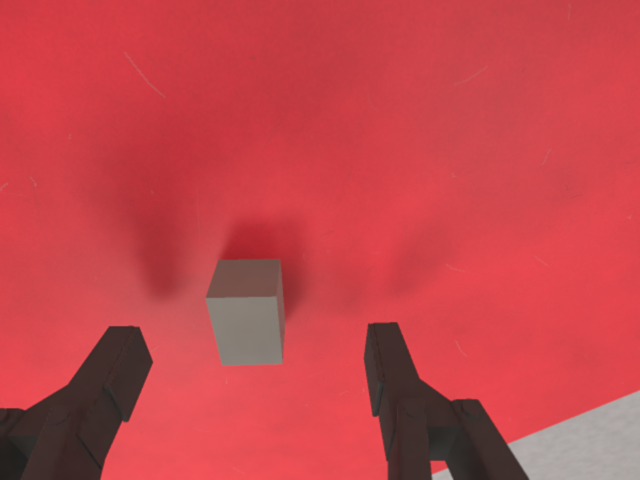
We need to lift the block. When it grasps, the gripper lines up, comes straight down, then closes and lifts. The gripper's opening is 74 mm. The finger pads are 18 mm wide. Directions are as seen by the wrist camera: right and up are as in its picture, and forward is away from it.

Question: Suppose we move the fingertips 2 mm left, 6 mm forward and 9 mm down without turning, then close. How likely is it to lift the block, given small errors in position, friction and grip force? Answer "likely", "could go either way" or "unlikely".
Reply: could go either way

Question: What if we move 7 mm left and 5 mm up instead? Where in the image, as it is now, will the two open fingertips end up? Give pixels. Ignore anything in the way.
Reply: [127, 330] and [345, 327]
